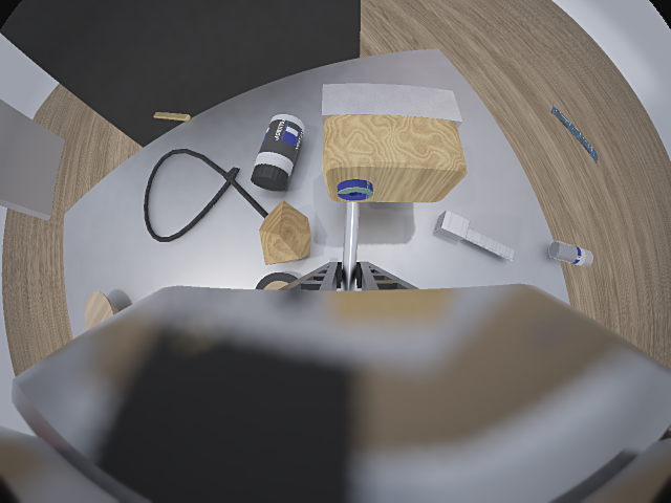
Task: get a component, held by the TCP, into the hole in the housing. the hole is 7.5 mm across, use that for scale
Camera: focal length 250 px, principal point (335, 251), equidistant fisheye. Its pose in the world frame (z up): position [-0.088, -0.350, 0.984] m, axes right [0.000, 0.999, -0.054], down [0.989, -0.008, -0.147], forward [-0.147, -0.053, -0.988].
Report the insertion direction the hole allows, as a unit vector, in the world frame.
[-1.00, 0.00, 0.00]
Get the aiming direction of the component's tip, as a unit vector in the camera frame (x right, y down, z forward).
[0.06, -0.99, 0.15]
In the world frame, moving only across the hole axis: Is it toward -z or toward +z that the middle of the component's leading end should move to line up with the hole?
-z
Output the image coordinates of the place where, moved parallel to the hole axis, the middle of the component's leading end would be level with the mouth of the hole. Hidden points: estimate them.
(352, 188)
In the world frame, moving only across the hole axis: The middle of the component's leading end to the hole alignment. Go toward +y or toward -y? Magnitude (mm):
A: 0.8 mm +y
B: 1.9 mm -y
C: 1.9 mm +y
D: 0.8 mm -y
C
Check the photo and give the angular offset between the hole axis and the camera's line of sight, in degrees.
69
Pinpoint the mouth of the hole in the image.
(355, 194)
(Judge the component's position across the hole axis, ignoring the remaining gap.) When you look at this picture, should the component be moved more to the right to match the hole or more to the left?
right
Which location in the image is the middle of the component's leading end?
(352, 204)
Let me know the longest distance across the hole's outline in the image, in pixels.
13
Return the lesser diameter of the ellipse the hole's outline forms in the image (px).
5
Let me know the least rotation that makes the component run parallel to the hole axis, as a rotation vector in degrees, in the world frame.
[0, 1, 4]
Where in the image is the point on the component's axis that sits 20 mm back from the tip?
(350, 241)
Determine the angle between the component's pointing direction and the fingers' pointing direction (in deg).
69
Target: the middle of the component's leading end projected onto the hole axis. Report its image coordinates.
(355, 209)
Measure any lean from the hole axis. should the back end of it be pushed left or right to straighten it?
right
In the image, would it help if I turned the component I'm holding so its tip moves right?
No
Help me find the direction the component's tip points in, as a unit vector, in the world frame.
[-1.00, 0.06, -0.01]
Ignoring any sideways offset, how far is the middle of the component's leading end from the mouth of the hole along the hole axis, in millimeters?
9.1 mm
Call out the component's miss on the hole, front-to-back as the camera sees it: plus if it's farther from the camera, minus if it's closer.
-9.7 mm
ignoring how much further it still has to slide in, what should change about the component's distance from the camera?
make it farther
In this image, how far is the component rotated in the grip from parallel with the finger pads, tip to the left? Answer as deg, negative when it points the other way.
-4
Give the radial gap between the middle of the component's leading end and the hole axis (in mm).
9.8
